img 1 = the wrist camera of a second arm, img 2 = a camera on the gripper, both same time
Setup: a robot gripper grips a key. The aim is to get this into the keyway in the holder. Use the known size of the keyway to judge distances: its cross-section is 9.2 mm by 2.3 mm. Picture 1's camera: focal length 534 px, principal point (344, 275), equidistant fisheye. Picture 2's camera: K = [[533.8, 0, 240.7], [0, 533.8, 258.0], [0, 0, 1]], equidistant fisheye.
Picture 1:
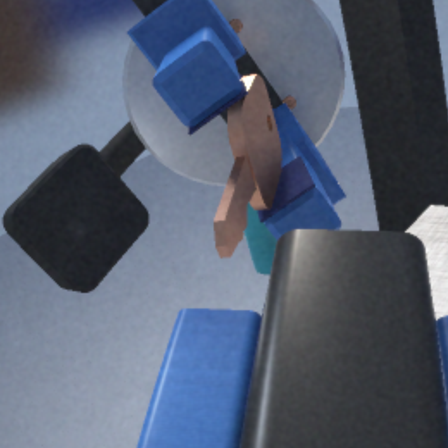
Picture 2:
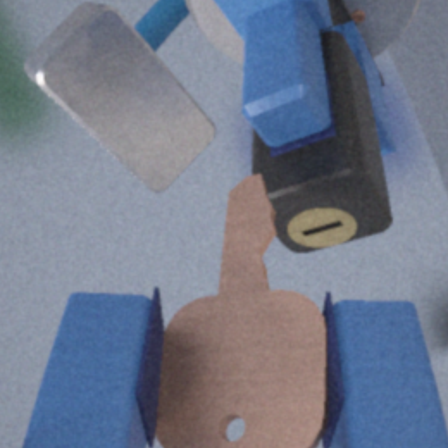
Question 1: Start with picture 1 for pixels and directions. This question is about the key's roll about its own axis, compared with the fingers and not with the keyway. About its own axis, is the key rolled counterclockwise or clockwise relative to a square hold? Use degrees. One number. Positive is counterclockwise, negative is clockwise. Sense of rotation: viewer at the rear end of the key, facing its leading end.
21
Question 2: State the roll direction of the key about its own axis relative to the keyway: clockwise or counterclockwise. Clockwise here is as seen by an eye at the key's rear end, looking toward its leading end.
clockwise
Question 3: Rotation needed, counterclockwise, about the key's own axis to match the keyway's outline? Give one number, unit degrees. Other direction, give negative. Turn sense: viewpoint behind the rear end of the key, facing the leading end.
10
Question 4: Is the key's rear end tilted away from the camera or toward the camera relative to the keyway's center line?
toward
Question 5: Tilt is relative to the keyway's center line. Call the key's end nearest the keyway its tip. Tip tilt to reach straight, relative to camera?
4° toward the camera.
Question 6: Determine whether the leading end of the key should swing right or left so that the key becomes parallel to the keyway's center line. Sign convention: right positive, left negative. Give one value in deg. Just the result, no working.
0
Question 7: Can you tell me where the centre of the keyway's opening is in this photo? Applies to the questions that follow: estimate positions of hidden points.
(370, 280)
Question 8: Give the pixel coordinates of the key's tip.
(223, 252)
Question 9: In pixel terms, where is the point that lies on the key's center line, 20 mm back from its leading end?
(244, 183)
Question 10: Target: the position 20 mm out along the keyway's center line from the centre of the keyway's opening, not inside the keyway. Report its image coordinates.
(368, 211)
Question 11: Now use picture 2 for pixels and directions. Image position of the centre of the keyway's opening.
(322, 228)
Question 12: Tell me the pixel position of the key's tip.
(255, 178)
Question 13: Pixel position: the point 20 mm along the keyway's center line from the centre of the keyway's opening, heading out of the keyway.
(327, 312)
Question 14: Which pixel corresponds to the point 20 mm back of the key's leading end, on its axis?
(247, 278)
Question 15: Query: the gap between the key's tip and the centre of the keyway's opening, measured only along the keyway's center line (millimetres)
3.5
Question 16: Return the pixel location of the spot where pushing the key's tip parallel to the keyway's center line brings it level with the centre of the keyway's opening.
(255, 163)
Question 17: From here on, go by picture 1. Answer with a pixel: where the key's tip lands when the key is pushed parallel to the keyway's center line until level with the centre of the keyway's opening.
(219, 265)
